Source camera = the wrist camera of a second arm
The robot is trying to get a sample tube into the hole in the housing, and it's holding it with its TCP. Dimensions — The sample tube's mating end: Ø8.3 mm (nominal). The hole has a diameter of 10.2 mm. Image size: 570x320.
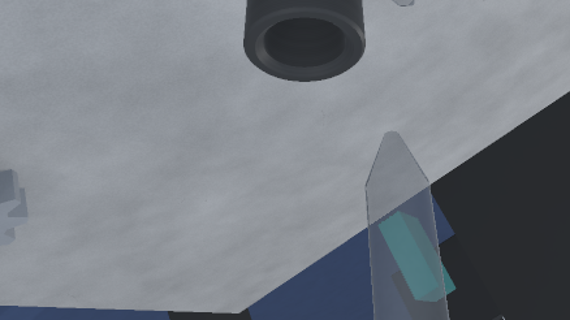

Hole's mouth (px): [304, 49]
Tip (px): [391, 135]
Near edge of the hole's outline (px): [300, 22]
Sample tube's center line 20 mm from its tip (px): [407, 286]
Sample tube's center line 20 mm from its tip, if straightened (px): [407, 288]
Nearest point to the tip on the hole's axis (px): [304, 66]

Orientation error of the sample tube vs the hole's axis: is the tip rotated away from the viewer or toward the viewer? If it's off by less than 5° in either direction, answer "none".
none

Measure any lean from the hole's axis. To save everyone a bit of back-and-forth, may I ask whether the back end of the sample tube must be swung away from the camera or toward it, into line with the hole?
Away

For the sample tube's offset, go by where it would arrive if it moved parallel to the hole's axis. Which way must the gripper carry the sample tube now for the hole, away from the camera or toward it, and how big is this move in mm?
Toward the camera, 17.2 mm.
